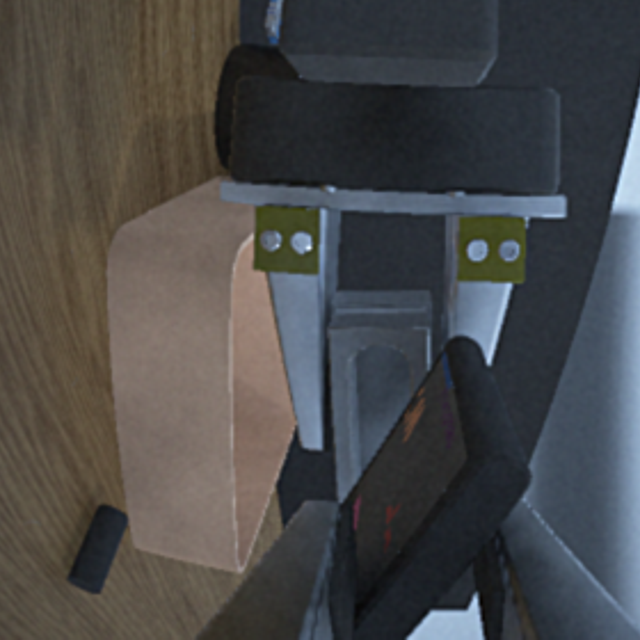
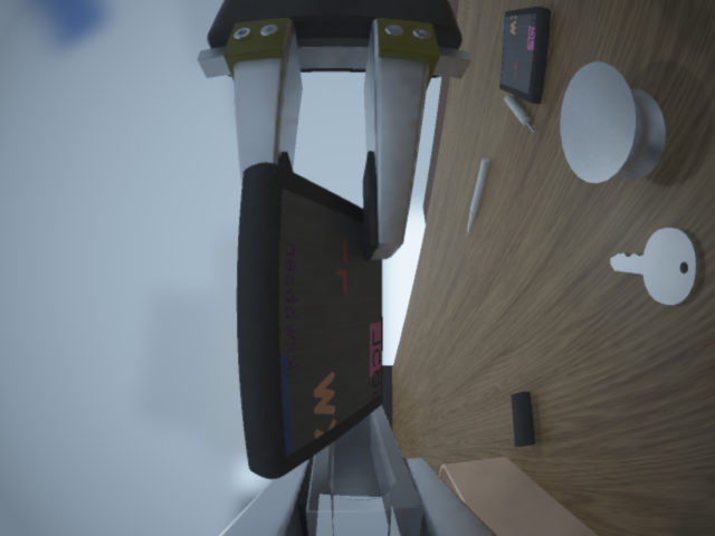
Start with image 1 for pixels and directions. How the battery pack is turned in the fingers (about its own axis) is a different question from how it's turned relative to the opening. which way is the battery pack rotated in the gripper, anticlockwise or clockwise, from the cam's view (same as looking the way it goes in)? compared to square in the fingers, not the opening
clockwise

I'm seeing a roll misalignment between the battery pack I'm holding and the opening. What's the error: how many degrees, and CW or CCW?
31° CW

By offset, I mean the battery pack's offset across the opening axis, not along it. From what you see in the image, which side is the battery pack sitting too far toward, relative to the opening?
The right

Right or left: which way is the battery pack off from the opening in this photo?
It's off to the right.

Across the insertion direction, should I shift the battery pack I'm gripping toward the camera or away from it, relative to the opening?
I should shift it away from the camera.
